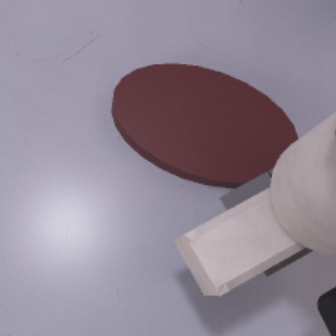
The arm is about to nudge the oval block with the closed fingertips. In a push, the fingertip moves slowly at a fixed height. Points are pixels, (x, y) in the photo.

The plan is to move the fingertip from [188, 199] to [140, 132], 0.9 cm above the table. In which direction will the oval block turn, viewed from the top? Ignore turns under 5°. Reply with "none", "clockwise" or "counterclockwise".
clockwise
